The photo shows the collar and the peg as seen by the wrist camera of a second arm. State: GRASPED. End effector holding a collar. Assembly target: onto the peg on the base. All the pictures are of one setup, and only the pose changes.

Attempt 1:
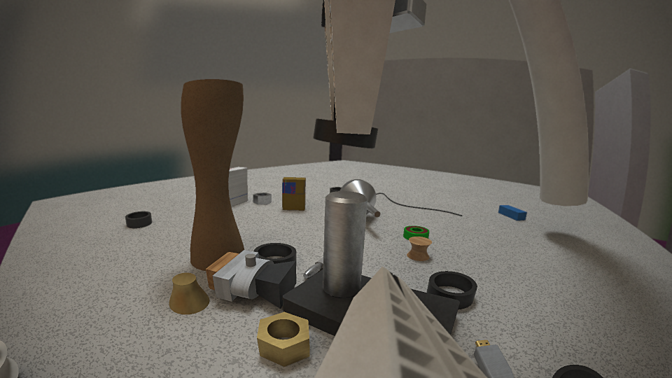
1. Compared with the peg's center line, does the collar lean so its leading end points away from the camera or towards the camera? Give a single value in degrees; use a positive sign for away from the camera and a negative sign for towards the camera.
1.8

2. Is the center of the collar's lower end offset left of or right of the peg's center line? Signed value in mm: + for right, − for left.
-3.0

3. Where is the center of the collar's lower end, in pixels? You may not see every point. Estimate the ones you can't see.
(343, 143)

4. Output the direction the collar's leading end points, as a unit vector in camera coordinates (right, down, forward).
[-0.16, 0.96, 0.23]

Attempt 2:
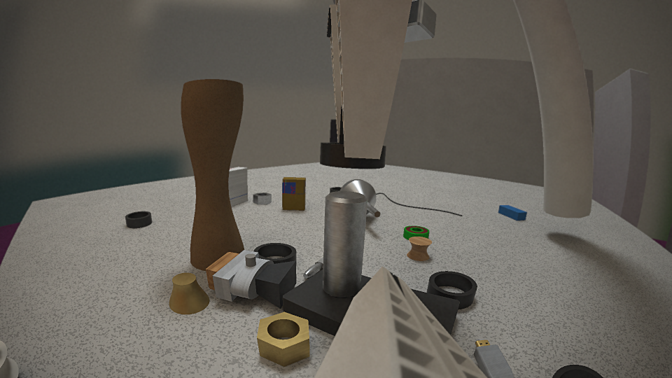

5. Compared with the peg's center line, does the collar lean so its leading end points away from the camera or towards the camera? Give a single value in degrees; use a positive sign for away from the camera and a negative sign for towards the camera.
0.0

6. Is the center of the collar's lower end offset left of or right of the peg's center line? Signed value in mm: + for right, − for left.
2.3

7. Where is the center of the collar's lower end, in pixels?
(352, 164)

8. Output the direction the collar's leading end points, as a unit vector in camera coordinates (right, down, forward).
[-0.05, 0.98, 0.20]

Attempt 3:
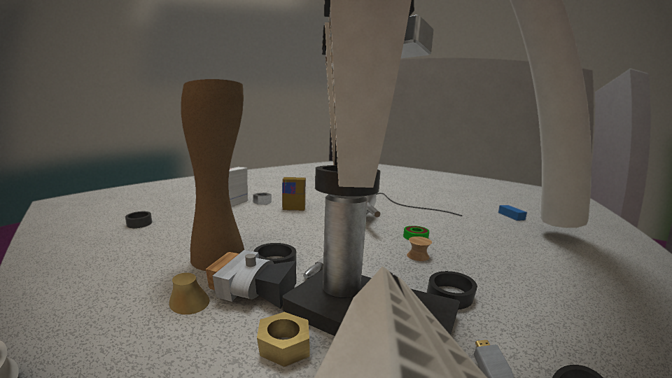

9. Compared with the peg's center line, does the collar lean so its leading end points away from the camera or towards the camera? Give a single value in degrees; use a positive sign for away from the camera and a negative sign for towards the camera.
0.0

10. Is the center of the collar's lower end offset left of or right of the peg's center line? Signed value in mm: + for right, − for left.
0.0

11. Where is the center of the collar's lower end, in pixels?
(346, 189)

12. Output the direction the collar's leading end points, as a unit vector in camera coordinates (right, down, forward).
[-0.05, 0.98, 0.20]

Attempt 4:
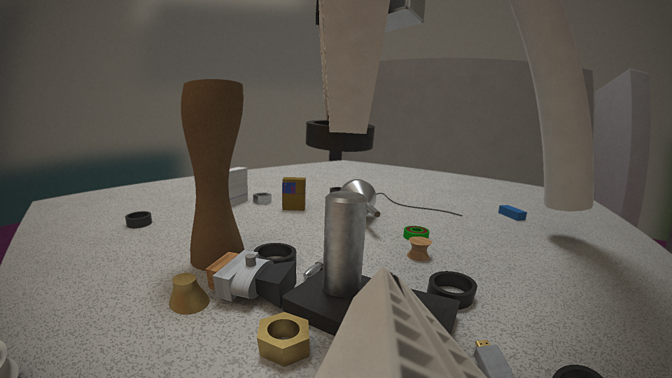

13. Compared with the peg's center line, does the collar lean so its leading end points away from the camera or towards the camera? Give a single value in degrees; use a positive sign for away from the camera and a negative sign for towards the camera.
8.2

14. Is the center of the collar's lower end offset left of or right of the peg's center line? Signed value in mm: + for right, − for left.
-5.4

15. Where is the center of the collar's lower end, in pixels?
(339, 144)

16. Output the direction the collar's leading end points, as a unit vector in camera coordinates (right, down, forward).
[-0.07, 0.94, 0.34]

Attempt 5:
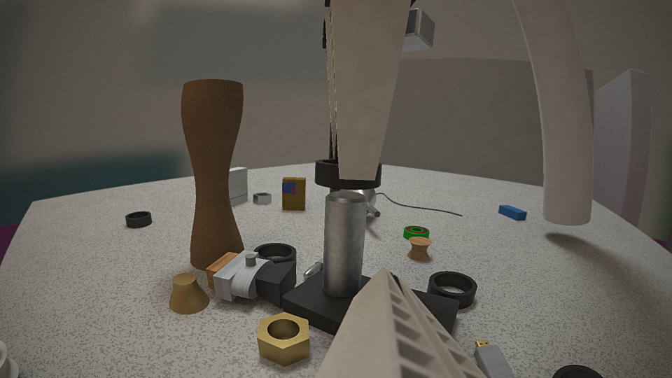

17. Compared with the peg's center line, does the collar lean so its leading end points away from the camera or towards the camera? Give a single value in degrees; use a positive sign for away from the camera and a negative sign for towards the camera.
0.2

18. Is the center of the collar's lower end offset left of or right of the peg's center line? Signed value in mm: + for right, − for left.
0.2

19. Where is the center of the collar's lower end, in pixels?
(347, 183)

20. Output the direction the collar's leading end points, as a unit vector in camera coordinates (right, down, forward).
[-0.05, 0.98, 0.20]
